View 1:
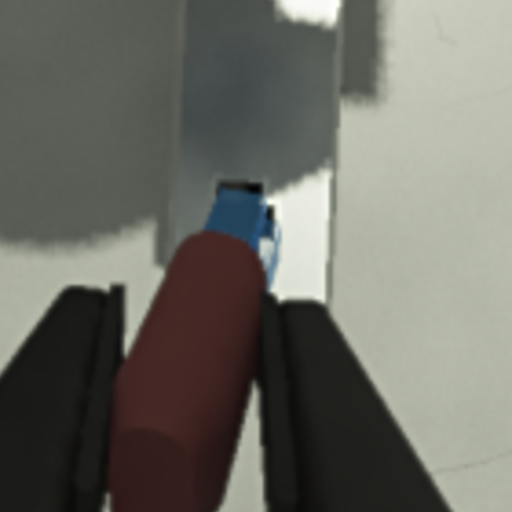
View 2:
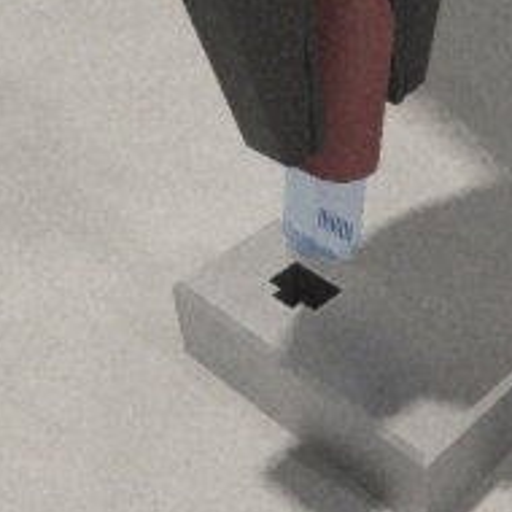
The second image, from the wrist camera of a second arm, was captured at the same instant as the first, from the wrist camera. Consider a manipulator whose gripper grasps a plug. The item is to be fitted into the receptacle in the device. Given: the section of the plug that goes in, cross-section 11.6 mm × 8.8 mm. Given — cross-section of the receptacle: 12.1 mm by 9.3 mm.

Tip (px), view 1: (242, 232)
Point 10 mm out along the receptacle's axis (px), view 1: (240, 257)
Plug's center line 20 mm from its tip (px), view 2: (329, 132)
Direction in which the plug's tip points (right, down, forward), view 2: [-0.08, 0.89, 0.45]
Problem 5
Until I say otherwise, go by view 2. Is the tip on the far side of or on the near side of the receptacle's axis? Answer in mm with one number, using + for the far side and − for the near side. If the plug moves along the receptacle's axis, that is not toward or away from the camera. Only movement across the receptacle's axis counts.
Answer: -3.9
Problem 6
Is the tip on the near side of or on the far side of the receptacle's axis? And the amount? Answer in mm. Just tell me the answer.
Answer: 3.9 mm to the near side
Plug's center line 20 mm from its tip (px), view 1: (210, 321)
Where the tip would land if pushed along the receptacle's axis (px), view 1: (239, 187)
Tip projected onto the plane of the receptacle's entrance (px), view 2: (325, 298)
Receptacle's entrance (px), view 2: (304, 285)
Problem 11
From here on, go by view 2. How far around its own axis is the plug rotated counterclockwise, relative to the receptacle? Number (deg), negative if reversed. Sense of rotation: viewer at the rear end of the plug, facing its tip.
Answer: 1
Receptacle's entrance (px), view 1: (238, 220)
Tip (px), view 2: (320, 242)
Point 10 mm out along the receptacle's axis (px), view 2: (300, 242)
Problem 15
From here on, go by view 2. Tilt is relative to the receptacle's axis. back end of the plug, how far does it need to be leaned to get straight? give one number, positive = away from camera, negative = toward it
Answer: -9°
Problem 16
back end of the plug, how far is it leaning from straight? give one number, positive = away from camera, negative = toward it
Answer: +9°
